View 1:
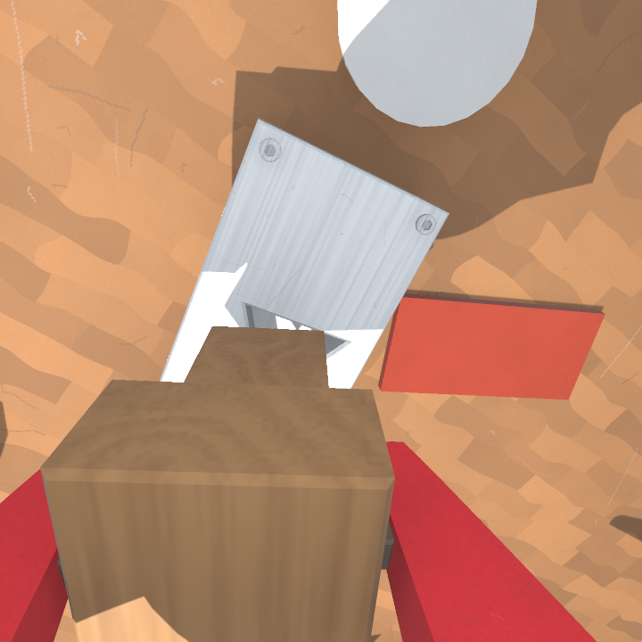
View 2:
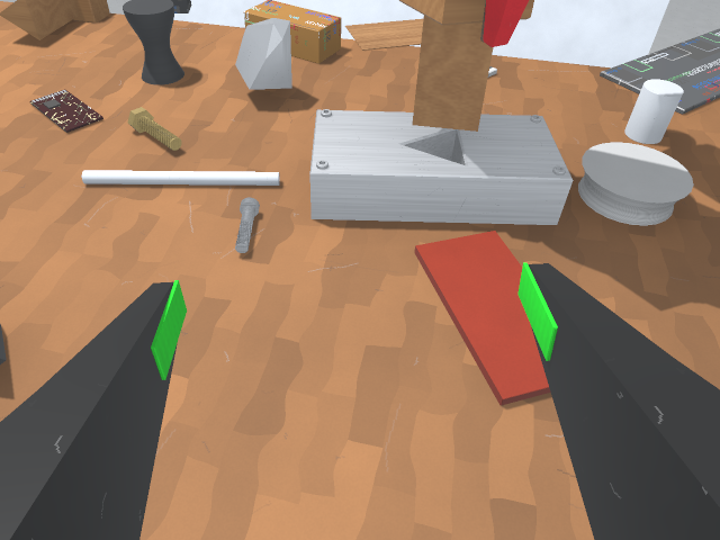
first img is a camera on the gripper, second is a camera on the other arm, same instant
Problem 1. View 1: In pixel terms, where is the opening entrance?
[285, 351]
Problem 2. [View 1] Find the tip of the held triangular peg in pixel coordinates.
[267, 357]
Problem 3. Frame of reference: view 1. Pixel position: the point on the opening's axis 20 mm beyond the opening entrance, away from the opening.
[288, 386]
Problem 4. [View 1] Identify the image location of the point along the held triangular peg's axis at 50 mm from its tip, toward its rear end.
[246, 476]
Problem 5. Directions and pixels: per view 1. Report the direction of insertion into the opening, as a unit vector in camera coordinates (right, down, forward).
[-0.12, -0.42, 0.90]
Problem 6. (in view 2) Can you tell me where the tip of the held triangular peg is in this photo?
[445, 120]
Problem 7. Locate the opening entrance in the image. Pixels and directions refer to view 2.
[441, 144]
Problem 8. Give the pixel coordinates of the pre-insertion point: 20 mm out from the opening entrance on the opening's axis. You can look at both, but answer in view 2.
[447, 108]
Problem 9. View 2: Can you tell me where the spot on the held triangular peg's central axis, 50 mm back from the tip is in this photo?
[460, 13]
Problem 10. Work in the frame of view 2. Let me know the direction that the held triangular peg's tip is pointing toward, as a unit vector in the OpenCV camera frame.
[-0.03, 0.80, 0.61]
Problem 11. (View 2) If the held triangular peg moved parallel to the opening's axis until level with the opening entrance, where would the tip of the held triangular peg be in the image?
[442, 138]
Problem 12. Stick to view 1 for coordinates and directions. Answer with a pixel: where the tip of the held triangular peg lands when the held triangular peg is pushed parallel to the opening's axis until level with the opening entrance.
[267, 341]
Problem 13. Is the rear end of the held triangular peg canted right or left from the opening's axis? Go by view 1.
Left
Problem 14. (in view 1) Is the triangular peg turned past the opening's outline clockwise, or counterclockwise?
counterclockwise
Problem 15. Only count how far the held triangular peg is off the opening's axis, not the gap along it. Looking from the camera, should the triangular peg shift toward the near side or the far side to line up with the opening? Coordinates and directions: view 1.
Far side
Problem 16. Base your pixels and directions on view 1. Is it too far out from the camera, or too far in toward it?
Too far in toward the camera, 3.9 mm.
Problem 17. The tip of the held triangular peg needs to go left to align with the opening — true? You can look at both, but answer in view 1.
No
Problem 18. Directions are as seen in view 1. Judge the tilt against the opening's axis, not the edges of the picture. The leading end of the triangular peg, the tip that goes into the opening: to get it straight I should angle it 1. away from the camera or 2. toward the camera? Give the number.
2
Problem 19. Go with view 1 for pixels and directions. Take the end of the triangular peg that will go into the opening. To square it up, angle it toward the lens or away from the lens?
Toward the lens
